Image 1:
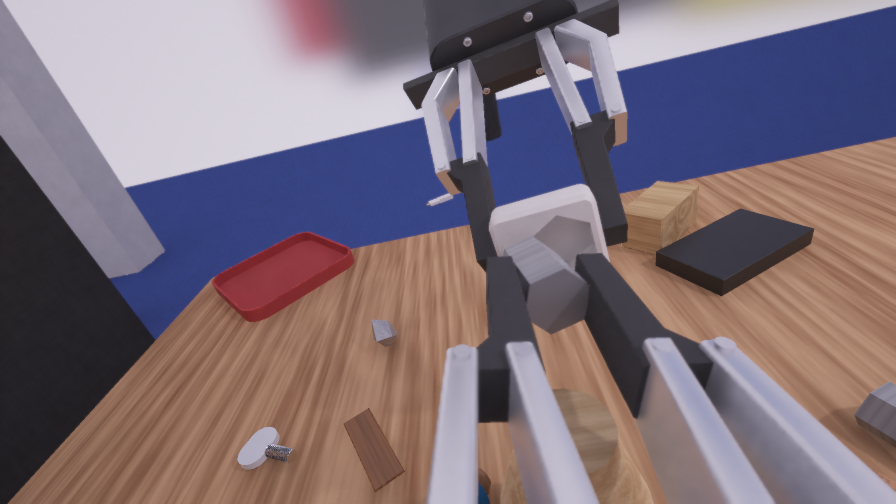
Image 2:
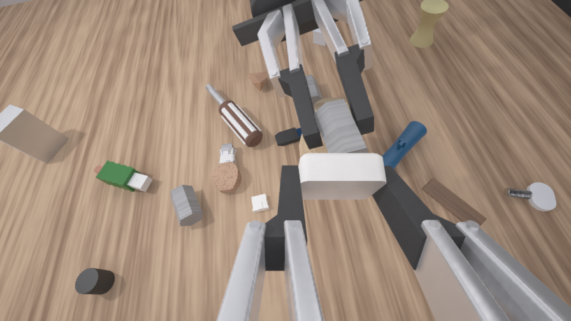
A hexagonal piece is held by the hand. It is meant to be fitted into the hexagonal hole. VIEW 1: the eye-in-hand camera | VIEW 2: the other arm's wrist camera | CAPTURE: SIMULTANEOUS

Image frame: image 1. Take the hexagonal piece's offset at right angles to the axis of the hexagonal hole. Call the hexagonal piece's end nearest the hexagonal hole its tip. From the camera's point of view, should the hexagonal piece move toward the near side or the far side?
Toward the near side.

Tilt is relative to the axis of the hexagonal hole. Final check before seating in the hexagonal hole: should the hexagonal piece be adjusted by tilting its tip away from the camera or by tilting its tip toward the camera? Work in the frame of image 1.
It should be adjusted by tilting its tip 2.0° toward the camera.

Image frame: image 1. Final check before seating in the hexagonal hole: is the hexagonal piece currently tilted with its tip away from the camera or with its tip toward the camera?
It is tilted with its tip 2.0° away from the camera.

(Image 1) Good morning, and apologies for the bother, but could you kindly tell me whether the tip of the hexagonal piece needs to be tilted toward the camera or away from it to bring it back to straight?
Toward

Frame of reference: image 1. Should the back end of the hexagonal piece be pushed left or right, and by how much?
Left, 16.6°

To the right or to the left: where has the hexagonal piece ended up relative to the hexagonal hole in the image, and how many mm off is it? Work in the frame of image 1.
To the left, 16 mm

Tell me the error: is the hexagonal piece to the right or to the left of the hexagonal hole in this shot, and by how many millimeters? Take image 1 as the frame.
To the left, 16 millimeters
